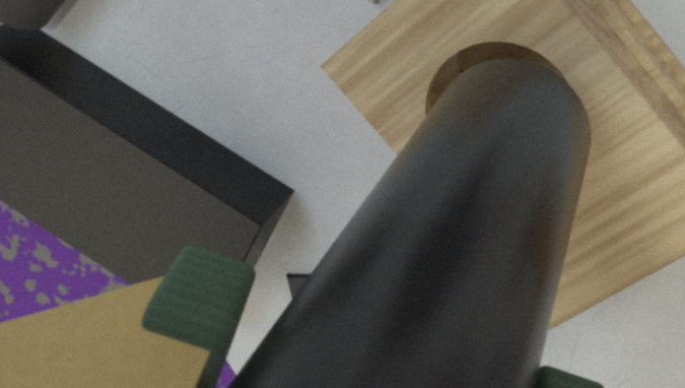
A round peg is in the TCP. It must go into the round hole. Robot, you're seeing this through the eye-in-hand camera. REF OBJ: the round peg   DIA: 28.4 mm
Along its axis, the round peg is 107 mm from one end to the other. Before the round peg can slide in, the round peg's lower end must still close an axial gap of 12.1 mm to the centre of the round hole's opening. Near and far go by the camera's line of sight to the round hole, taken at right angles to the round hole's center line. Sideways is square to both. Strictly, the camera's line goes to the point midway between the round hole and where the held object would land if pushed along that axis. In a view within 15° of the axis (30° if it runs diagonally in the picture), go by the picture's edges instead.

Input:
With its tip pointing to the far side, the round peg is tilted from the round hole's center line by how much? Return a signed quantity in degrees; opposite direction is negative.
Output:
0
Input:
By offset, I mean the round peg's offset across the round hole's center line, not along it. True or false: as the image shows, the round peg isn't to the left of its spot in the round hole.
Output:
True
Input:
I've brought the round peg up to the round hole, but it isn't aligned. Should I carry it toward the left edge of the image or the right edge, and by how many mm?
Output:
The left edge, 3.4 mm
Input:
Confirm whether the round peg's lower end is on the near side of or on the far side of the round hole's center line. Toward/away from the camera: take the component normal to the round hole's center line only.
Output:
Near side
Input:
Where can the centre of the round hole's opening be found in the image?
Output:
(499, 115)
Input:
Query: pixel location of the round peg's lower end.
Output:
(510, 134)
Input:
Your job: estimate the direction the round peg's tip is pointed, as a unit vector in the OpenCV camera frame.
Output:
[0.30, -0.38, 0.87]
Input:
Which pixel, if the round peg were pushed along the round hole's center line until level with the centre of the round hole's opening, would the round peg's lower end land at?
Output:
(521, 110)
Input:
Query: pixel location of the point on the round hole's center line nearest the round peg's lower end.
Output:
(486, 139)
